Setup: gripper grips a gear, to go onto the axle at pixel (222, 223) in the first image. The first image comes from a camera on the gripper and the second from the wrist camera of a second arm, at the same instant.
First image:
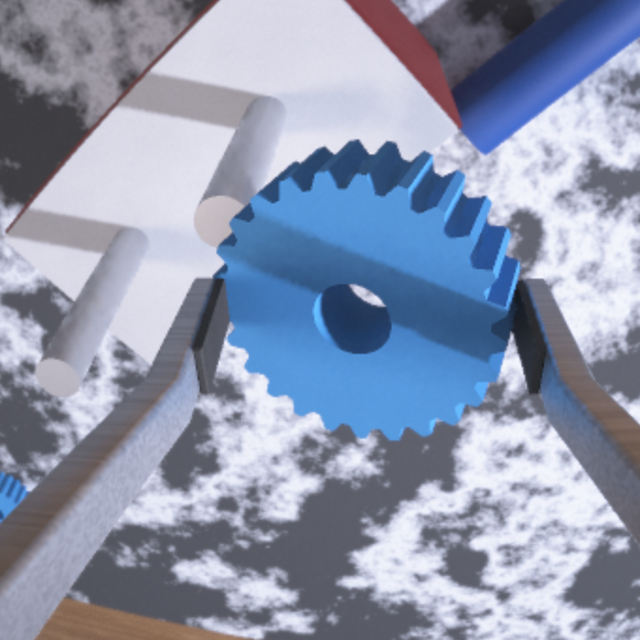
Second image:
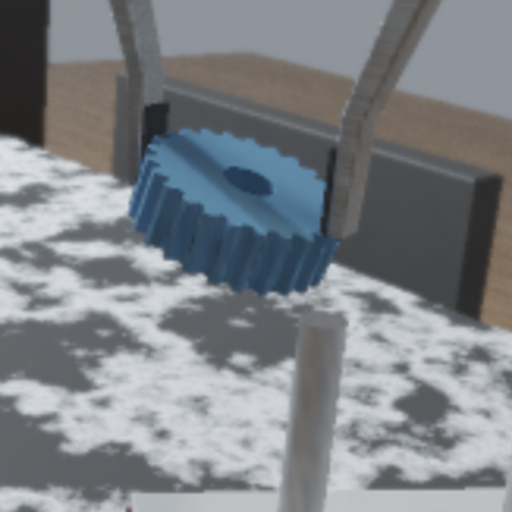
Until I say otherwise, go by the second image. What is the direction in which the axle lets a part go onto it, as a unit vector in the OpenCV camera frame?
[-0.10, 0.94, 0.33]

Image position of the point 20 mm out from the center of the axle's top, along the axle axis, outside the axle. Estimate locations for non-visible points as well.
(333, 238)

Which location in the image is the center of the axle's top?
(323, 319)

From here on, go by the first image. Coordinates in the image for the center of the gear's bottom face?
(380, 274)

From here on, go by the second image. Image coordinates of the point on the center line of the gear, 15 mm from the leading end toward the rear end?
(248, 185)

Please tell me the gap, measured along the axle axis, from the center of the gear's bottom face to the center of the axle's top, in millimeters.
11.9 mm

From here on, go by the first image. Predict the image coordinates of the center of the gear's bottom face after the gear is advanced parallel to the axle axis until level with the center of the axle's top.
(379, 243)

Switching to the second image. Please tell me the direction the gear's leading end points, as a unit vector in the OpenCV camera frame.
[-0.34, 0.82, 0.46]

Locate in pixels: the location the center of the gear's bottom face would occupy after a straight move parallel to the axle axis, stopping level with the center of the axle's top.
(223, 282)

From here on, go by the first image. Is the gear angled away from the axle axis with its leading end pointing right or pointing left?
Right

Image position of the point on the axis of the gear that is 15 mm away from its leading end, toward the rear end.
(353, 316)

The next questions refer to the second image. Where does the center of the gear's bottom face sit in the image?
(227, 237)
